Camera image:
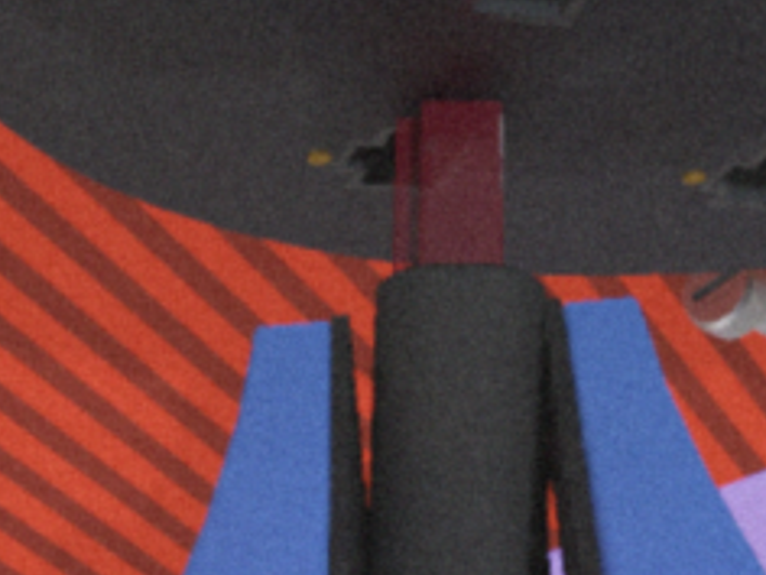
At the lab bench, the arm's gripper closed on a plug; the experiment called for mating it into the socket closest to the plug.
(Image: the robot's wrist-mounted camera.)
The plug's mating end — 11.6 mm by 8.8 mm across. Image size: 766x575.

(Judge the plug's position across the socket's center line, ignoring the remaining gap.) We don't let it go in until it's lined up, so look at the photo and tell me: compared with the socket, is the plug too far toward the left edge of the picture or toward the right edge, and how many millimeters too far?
Toward the right edge, 4.4 mm

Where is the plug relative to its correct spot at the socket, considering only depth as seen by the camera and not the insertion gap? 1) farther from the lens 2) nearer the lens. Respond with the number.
2

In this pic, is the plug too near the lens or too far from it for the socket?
Too near

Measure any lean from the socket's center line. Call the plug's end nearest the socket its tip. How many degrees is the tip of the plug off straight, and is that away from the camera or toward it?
2°, away from the camera

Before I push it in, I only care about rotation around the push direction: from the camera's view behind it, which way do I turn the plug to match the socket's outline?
Clockwise

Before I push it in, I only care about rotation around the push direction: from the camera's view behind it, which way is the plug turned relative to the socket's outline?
Counterclockwise

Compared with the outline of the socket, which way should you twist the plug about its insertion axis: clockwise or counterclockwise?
Twist it clockwise.

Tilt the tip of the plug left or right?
Left

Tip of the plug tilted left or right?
Right
